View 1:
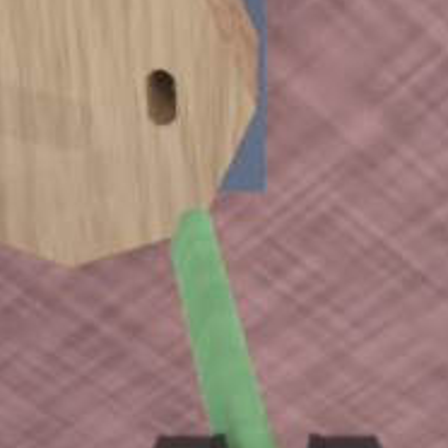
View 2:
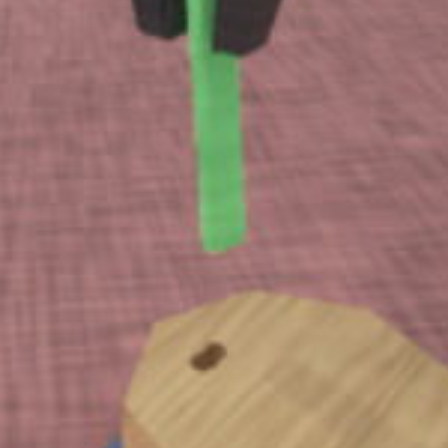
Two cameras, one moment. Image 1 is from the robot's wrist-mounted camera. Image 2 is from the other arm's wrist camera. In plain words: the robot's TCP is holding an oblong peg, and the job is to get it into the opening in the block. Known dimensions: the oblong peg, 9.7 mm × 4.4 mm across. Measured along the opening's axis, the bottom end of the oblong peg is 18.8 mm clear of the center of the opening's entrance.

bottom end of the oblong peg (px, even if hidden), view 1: x=189, y=230
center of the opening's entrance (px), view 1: x=160, y=99
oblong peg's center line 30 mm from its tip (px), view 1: x=229, y=393
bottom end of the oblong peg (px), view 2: x=224, y=245
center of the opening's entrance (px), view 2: x=209, y=355
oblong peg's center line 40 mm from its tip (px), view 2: x=213, y=39
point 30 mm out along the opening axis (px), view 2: x=223, y=229
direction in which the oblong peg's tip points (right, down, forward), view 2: [0.13, 0.91, 0.40]
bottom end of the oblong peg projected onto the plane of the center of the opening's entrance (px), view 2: x=216, y=318
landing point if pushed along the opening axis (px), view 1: x=198, y=160
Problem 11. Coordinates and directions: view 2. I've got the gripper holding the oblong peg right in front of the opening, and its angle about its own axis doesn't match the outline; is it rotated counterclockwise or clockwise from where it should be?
It's rotated 16.6° clockwise from where it should be.
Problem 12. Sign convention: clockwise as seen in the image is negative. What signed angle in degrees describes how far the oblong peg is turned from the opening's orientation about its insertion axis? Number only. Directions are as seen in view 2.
-16.6
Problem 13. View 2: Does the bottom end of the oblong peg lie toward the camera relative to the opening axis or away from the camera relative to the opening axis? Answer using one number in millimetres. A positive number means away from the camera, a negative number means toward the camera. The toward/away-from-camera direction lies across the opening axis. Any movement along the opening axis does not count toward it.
+12.4
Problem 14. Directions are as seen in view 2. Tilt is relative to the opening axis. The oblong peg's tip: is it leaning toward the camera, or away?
toward
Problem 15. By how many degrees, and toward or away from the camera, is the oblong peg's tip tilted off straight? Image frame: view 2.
11.3 degrees, toward the camera.
